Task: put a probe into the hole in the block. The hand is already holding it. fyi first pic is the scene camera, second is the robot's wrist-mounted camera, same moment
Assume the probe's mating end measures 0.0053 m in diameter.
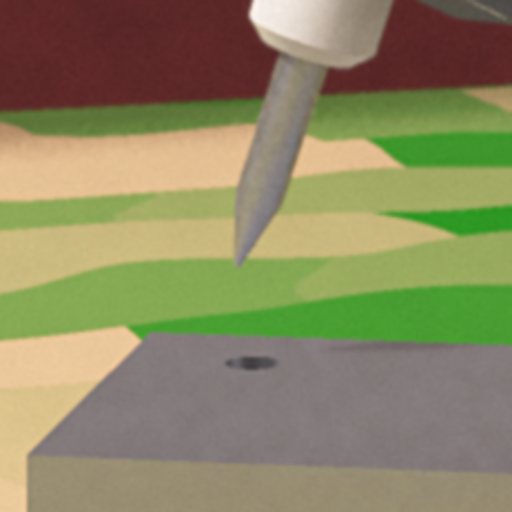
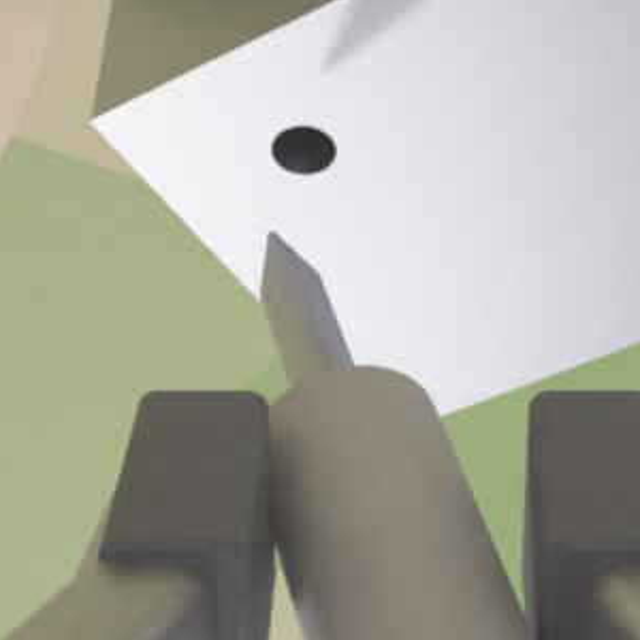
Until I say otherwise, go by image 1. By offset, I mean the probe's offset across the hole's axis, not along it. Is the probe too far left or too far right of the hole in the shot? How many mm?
Left, 1.8 mm
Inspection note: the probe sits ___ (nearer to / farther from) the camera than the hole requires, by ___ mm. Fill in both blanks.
Farther from, 1.5 mm
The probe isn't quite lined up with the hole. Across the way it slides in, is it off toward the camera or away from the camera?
away
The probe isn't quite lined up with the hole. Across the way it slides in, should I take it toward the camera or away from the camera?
toward
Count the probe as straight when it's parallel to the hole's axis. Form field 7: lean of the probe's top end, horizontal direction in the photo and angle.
Right, 17°
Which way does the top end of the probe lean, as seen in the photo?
Right
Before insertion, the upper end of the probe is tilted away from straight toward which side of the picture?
Right
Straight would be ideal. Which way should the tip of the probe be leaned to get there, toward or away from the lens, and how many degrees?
Toward the lens, 3°
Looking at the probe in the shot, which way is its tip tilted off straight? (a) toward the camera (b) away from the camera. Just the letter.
b
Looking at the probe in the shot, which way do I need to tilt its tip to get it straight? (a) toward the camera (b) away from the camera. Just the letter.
a
